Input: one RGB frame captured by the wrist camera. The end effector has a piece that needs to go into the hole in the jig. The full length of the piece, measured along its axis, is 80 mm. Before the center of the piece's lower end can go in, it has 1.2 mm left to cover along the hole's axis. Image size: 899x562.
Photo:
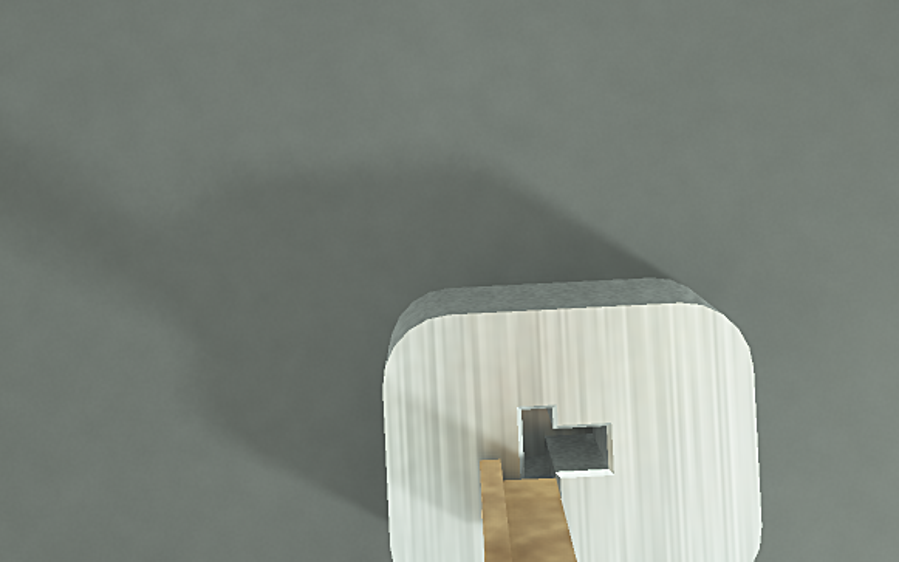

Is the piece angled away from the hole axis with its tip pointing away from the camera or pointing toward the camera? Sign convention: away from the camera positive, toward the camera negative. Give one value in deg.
1

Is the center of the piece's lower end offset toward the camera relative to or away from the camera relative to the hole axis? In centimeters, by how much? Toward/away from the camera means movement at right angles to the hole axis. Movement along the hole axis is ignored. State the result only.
Away, 0.5 cm

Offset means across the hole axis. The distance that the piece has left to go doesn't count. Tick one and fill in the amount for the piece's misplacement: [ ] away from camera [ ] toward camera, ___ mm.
Away from camera, 5 mm

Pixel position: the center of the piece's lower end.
(518, 495)

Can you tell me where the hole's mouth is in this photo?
(566, 451)

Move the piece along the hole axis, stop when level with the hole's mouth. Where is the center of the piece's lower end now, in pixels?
(518, 492)

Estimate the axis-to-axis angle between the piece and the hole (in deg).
1°

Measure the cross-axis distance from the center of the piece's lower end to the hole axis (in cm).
1.1 cm
